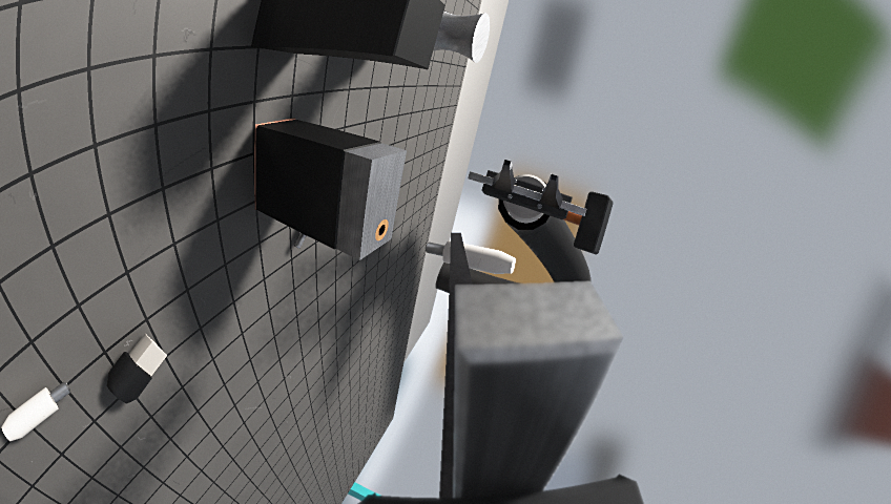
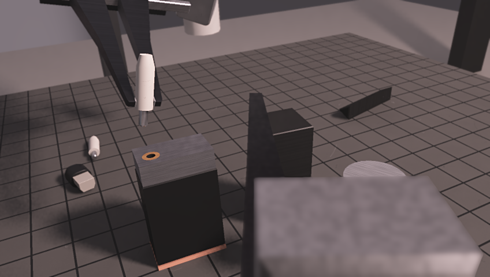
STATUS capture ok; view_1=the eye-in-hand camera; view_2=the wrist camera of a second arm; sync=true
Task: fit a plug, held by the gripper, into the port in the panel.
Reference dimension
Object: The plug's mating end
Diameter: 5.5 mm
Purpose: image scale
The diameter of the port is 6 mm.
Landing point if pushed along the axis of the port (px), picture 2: [149, 159]
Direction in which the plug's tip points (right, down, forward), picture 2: [-0.12, 0.94, 0.32]
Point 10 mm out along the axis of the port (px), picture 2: [148, 142]
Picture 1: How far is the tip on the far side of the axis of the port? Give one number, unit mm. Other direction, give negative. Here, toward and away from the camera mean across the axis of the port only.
4.9
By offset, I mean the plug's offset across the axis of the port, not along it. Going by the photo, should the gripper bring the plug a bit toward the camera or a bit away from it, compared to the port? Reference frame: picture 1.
A bit toward the camera, 4.9 mm.
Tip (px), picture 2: [143, 125]
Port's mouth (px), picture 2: [150, 155]
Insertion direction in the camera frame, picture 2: [0.07, 0.90, 0.43]
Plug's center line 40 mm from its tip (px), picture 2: [145, 60]
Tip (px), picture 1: [427, 247]
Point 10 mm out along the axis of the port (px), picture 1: [398, 237]
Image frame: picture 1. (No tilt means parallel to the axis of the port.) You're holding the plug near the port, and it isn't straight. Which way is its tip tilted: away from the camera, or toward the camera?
away
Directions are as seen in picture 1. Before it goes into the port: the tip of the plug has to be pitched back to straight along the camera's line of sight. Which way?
Toward the lens
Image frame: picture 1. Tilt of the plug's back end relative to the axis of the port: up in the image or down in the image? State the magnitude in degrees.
Up, 10°
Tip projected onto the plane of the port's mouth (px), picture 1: [386, 230]
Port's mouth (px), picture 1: [381, 230]
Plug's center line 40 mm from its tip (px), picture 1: [506, 264]
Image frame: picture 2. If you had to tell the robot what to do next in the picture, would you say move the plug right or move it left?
I'd say move it right.
